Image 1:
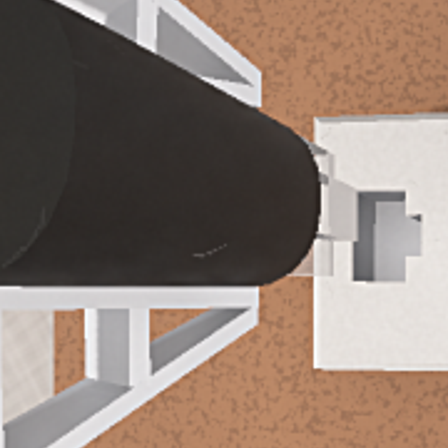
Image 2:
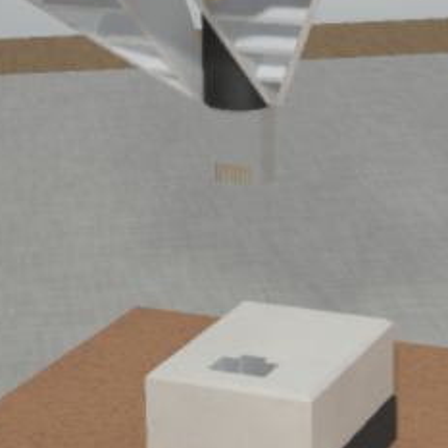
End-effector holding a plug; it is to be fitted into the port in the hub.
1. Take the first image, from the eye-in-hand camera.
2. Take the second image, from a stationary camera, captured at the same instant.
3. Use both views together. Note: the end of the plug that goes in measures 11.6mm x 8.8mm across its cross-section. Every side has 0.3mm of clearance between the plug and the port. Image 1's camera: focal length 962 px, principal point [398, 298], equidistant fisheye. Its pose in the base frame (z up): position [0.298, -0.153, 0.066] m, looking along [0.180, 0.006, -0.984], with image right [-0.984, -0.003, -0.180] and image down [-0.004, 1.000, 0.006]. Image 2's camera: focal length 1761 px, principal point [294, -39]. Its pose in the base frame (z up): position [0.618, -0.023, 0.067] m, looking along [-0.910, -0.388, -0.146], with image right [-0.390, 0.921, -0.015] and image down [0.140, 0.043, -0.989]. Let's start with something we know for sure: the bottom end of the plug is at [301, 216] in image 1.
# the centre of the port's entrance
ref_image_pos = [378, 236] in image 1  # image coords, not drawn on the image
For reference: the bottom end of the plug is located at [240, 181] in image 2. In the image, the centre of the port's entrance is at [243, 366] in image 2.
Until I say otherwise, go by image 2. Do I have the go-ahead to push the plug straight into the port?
Yes. It's lined up and straight, so slide it straight in.

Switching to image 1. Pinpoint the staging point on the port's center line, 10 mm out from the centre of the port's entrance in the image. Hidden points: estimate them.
[362, 231]

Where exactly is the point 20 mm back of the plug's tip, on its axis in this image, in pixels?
[228, 196]

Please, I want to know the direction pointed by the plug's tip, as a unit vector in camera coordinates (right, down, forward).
[0.18, -0.01, 0.98]

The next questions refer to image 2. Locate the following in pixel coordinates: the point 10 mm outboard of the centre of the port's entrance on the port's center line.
[242, 316]

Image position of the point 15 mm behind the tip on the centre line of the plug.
[239, 103]

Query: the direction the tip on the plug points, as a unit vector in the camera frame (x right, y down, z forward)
[0.01, 0.99, 0.15]

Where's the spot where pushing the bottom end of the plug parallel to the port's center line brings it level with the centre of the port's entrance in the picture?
[244, 366]

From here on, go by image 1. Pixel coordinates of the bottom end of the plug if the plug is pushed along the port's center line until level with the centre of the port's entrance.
[378, 237]
